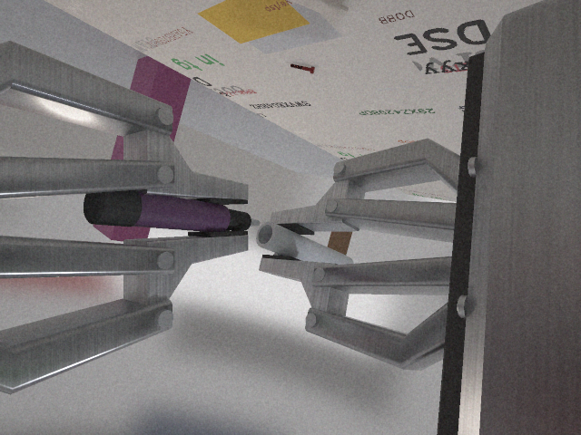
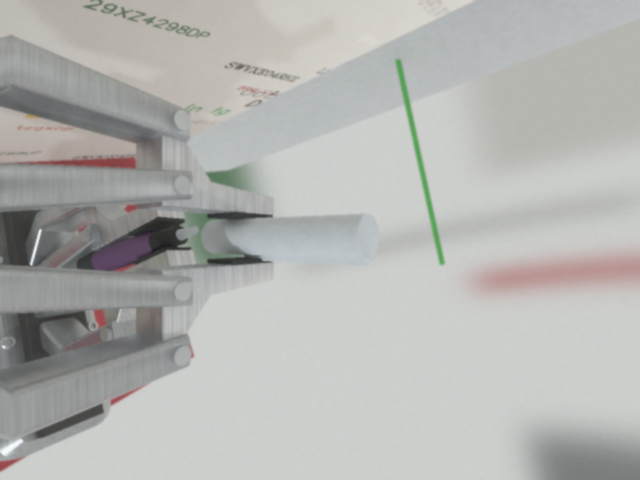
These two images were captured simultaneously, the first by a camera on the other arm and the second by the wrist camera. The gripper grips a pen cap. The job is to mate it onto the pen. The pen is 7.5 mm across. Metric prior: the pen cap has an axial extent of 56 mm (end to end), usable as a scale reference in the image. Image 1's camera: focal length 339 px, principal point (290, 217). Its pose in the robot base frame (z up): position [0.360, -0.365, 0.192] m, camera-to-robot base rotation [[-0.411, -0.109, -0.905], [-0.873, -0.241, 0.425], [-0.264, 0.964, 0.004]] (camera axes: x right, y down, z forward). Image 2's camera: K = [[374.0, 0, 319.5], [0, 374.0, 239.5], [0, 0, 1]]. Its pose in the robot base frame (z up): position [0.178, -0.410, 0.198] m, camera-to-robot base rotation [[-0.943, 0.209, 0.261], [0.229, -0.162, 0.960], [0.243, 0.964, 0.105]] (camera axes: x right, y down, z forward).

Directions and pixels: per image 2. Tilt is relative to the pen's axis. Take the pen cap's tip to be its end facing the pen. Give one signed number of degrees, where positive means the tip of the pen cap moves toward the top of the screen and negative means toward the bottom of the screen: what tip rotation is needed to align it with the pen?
-11
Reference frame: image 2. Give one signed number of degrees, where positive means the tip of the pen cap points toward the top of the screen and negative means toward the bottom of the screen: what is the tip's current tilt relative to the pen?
11
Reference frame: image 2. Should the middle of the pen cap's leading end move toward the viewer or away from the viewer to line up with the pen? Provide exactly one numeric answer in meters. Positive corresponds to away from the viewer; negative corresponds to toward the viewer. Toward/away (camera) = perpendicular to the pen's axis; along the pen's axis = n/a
-0.0001
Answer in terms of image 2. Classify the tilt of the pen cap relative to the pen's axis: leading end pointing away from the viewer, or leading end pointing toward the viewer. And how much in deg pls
12° away
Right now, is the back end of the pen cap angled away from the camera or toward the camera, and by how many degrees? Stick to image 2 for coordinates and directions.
Toward the camera, 12 degrees
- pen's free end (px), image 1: (257, 223)
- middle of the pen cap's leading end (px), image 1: (265, 234)
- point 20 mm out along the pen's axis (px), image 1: (288, 226)
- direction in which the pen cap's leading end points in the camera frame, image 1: [-0.66, -0.32, -0.68]
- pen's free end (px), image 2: (196, 229)
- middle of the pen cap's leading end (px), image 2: (214, 236)
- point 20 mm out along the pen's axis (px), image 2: (243, 213)
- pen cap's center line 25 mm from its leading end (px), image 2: (271, 236)
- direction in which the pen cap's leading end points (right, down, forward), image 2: [-0.82, 0.00, 0.58]
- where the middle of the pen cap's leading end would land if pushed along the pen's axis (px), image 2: (200, 241)
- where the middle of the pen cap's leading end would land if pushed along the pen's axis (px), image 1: (254, 233)
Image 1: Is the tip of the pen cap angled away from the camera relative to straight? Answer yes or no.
yes
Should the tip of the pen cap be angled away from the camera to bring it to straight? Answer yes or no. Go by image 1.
no
